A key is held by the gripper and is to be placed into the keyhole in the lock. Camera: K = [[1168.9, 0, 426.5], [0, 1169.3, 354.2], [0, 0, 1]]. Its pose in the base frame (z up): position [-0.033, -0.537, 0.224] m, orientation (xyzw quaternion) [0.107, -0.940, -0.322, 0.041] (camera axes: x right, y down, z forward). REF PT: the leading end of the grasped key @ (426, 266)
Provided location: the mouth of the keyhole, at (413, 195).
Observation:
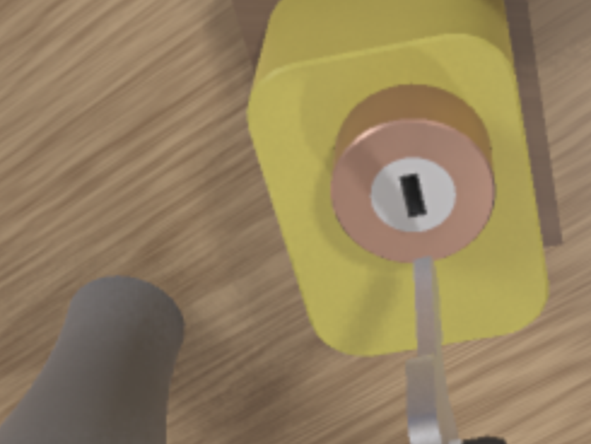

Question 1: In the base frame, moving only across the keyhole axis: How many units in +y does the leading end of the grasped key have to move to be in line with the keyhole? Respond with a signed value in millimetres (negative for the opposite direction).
-8.5

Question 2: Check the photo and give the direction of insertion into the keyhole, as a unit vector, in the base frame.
[0.00, 0.00, -1.00]

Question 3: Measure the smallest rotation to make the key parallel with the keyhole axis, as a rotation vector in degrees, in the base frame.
[-1, 1, 0]

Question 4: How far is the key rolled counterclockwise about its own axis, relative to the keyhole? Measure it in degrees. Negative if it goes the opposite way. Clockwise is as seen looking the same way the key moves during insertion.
2

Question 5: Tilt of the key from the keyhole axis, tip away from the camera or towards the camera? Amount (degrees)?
0 degrees

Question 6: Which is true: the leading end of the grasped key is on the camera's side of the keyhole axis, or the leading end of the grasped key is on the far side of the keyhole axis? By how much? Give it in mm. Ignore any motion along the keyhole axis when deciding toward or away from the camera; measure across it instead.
Far side, 9.3 mm

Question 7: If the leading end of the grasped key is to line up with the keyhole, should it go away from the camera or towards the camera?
Towards

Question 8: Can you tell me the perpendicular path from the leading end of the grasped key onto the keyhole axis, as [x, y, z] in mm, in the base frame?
[4.1, -8.5, 0.0]
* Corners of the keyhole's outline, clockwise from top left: (398, 176), (417, 172), (427, 214), (408, 217)
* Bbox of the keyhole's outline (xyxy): [398, 172, 427, 217]
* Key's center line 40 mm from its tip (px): (436, 435)
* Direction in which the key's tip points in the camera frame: [-0.03, -0.61, 0.79]
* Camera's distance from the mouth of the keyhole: 18.5 cm
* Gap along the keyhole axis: 6.1 mm
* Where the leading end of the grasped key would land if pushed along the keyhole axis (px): (426, 245)
